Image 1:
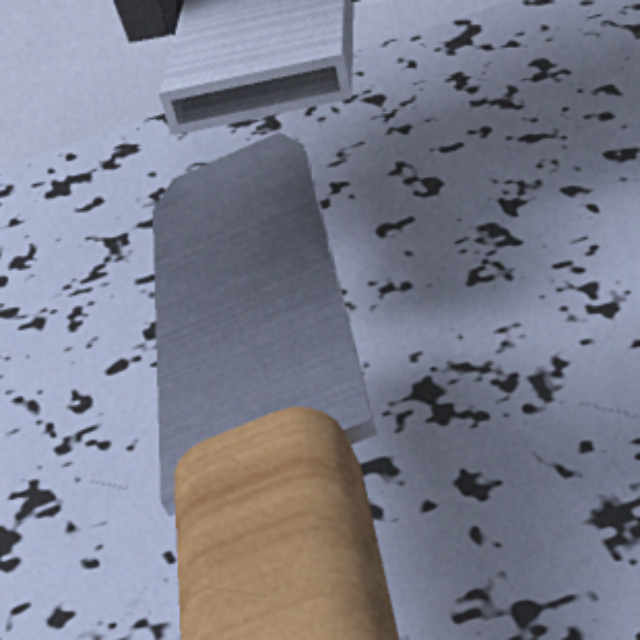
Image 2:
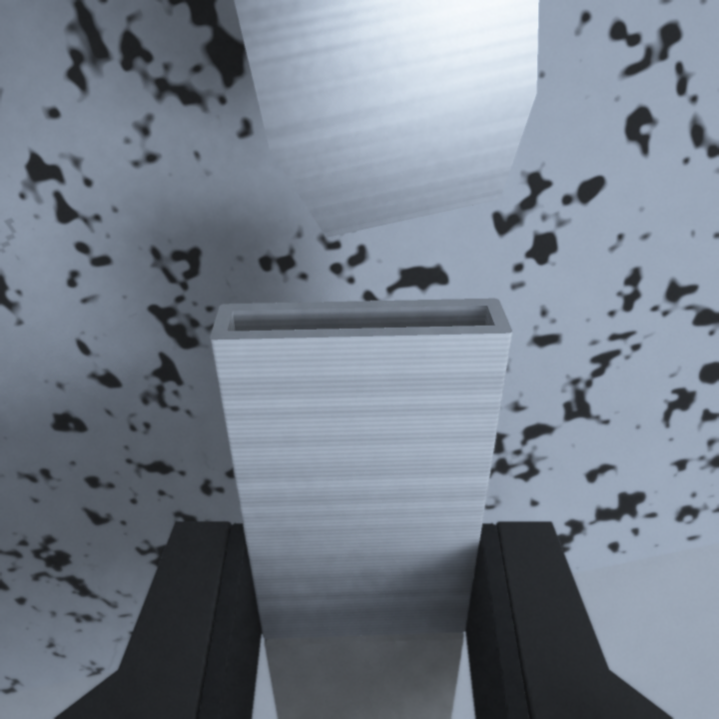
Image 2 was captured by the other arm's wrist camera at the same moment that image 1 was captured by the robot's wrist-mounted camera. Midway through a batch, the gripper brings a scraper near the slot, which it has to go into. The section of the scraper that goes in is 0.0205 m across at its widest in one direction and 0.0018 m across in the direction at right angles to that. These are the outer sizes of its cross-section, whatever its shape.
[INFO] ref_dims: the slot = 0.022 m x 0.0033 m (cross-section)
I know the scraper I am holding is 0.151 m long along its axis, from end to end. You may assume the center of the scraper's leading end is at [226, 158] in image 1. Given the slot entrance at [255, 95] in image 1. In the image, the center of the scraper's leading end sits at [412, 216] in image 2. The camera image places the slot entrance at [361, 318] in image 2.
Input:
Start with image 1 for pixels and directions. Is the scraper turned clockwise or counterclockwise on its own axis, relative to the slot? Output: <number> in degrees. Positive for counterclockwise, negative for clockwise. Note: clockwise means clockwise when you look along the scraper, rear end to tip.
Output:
8.7
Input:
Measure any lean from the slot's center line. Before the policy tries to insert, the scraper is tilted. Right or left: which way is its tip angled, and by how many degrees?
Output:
Left, 6.7 degrees
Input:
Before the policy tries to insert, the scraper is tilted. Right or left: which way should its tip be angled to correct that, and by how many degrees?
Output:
Right, 6.7 degrees
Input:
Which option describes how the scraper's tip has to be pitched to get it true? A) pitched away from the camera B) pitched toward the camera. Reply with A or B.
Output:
B
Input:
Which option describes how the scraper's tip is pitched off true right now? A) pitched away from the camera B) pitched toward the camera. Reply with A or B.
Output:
A
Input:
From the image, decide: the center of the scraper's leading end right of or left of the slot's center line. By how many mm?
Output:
Left, 2 mm
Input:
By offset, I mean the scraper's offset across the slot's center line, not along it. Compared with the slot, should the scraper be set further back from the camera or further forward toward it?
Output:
Further forward
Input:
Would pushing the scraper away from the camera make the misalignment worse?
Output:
Yes
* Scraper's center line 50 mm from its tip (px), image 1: [253, 357]
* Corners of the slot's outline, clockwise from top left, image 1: [170, 100], [335, 65], [341, 90], [178, 125]
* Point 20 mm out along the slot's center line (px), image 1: [245, 167]
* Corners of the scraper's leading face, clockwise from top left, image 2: [324, 233], [496, 195], [500, 199], [326, 237]
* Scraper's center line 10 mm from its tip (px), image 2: [399, 89]
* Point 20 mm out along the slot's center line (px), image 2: [358, 56]
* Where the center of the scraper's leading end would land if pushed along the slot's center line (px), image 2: [409, 293]
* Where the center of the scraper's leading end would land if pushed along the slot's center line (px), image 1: [231, 133]
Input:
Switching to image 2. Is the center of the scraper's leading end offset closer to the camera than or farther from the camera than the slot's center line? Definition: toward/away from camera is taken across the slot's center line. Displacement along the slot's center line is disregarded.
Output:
Farther
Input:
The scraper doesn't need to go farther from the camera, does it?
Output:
No, it doesn't.
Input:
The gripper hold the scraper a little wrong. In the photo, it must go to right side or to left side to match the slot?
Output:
Left side
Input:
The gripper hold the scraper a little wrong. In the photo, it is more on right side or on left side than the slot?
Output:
Right side
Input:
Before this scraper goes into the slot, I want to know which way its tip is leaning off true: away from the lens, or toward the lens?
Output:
Away from the lens
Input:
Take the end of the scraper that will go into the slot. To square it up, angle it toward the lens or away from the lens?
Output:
Toward the lens
